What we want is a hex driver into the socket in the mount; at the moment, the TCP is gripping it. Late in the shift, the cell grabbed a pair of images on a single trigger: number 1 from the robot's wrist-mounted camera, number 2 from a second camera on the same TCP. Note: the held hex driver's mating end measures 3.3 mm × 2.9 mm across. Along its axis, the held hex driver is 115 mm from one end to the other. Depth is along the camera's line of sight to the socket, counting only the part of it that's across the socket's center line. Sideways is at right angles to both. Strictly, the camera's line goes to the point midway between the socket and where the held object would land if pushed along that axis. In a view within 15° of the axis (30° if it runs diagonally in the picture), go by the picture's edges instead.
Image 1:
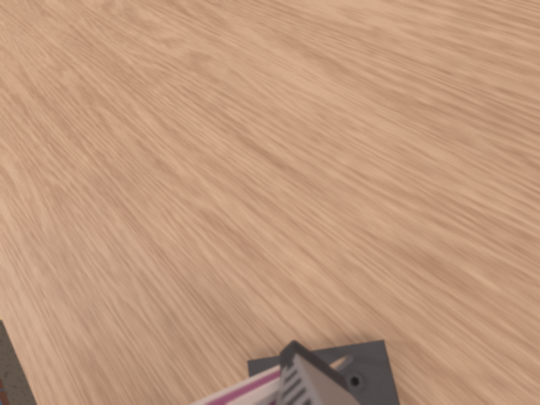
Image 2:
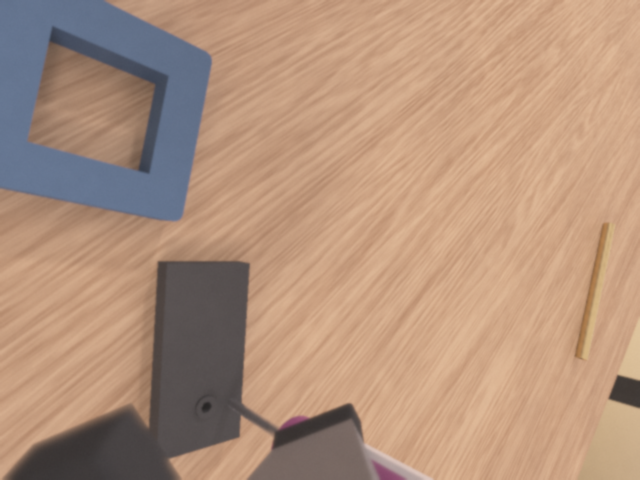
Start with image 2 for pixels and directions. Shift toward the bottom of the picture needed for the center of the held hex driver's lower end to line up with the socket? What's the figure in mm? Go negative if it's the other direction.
5.8
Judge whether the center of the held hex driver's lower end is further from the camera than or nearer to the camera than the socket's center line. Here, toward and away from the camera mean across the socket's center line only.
further
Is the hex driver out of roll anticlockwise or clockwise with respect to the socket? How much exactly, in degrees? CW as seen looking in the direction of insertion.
Can't tell exactly from this view: probably between 1.0° clockwise and 27.0° anticlockwise. I'd look again from closer, or from another side.
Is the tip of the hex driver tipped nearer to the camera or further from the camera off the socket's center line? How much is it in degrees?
further, 8.5°
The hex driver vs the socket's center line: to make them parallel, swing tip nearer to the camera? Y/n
yes
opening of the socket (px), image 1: [354, 381]
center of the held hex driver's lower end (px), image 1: [349, 358]
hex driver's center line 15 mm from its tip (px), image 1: [338, 365]
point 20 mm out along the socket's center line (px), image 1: [344, 387]
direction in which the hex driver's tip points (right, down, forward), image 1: [0.47, 0.20, 0.86]
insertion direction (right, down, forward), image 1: [0.39, 0.32, 0.86]
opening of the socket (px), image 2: [206, 407]
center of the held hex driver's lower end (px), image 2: [231, 402]
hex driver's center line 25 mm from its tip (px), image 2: [264, 424]
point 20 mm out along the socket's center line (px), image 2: [236, 432]
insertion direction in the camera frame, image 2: [-0.65, -0.06, 0.76]
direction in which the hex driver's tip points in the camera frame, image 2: [-0.57, 0.05, 0.82]
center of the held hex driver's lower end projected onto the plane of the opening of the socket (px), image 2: [230, 401]
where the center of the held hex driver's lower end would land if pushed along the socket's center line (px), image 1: [349, 358]
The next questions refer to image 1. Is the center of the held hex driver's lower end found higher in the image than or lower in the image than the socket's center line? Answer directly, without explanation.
higher
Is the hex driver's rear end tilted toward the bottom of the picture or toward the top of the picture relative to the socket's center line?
down
